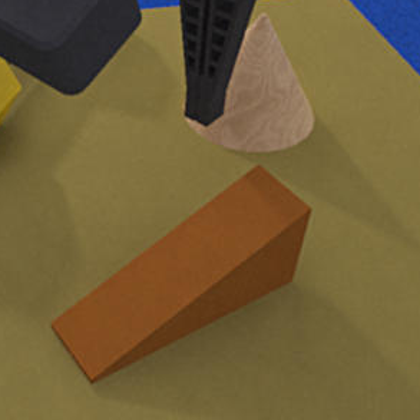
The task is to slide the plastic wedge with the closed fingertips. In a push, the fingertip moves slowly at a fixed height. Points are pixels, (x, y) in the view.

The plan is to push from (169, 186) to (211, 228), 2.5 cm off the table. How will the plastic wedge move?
It slides, and turns clockwise by about 10° (seen from above).
